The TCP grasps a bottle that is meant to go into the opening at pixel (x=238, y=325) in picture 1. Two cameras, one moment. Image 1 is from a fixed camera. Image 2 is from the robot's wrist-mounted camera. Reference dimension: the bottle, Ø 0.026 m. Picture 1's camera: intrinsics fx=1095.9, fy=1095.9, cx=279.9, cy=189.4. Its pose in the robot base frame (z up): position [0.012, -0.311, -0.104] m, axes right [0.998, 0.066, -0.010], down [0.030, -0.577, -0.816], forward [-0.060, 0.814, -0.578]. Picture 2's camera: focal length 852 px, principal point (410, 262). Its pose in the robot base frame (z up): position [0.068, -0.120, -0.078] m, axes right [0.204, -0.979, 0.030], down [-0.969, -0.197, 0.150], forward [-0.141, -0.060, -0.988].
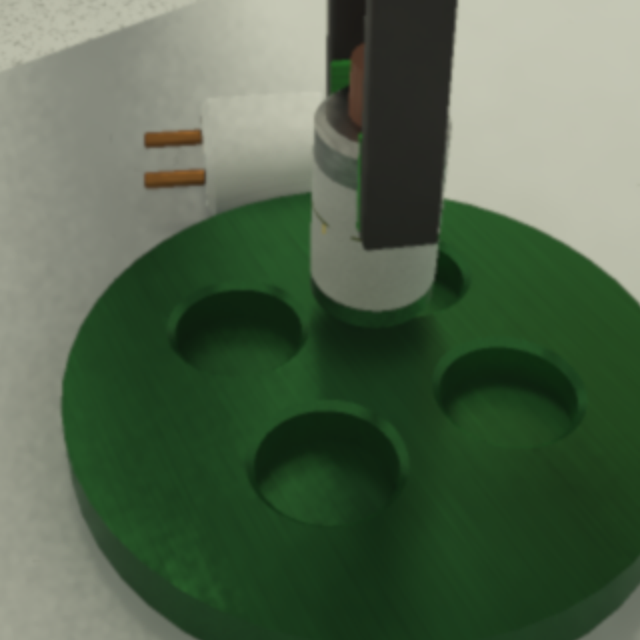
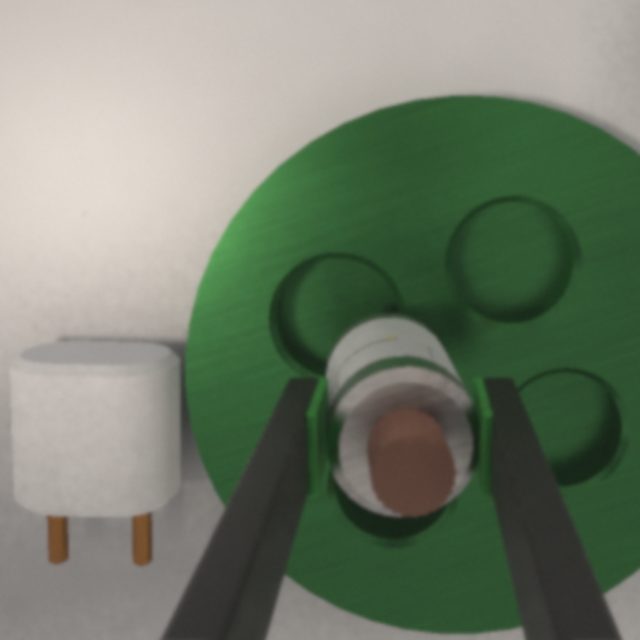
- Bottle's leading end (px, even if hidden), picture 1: (370, 290)
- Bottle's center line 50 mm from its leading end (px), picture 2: (408, 455)
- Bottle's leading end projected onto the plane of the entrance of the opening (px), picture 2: (386, 363)
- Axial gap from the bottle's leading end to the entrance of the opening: 5.0 mm
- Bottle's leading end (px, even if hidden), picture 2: (386, 369)
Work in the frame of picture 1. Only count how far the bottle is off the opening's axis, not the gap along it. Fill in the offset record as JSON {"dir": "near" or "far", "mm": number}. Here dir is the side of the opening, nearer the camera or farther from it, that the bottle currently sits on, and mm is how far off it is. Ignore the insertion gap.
{"dir": "far", "mm": 6.1}
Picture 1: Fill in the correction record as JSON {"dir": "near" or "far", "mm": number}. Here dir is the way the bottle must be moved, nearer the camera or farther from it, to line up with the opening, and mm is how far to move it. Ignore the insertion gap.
{"dir": "near", "mm": 6.1}
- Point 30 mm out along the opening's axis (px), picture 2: (395, 549)
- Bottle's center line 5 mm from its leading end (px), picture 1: (371, 273)
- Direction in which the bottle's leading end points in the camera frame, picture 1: [0.00, 0.78, 0.63]
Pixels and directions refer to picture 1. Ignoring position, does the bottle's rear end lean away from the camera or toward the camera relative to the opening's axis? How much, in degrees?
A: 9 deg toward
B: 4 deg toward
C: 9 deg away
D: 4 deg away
B
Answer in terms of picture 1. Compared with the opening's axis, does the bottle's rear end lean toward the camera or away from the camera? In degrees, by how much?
Toward, 4 deg
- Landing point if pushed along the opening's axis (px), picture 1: (369, 307)
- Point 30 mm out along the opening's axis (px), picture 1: (233, 212)
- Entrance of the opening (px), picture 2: (393, 486)
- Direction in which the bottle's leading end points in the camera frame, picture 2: [-0.10, -0.15, 0.98]
